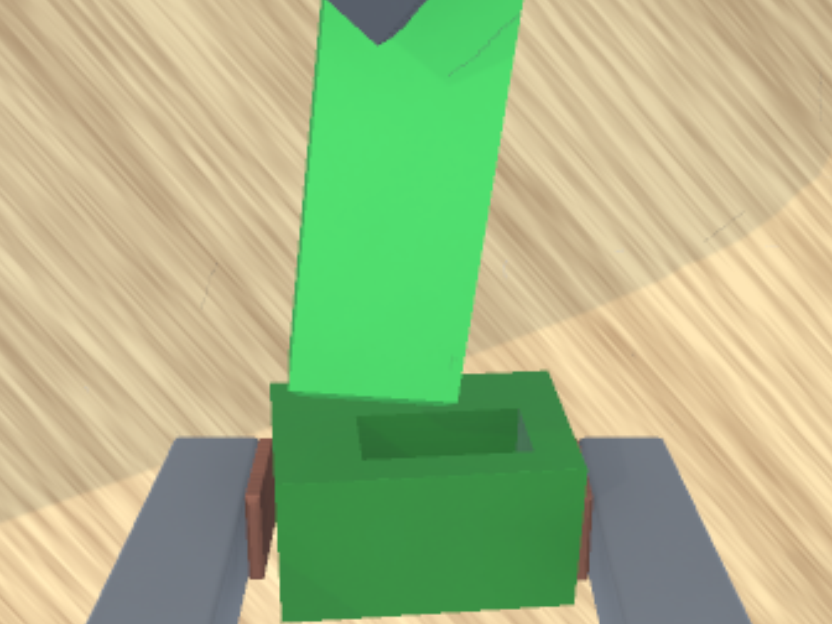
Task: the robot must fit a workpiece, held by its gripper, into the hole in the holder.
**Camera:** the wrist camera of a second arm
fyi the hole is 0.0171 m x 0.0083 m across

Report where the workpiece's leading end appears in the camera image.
(370, 389)
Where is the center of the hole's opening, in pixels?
(443, 433)
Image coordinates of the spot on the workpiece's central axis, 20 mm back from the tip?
(397, 179)
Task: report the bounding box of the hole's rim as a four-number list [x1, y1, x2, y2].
[355, 408, 534, 460]
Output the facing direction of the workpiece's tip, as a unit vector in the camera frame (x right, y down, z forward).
[-0.12, 0.86, 0.50]
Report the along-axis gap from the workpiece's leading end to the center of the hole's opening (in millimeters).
11
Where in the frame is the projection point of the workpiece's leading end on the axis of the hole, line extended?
(446, 337)
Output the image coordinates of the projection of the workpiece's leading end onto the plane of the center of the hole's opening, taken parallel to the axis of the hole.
(370, 489)
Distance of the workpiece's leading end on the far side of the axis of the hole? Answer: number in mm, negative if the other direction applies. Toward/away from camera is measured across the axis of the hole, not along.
-10
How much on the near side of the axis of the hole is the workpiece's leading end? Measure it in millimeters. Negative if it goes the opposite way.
10
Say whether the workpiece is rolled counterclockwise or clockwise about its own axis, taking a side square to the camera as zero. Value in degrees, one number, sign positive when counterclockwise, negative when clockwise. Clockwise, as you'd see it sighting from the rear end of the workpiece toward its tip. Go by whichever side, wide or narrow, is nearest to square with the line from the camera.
6.6
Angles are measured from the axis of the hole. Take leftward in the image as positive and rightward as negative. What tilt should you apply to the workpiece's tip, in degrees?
-6.5°
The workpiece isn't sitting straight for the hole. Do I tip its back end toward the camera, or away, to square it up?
Toward
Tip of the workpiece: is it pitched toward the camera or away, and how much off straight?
Toward, 2.0°
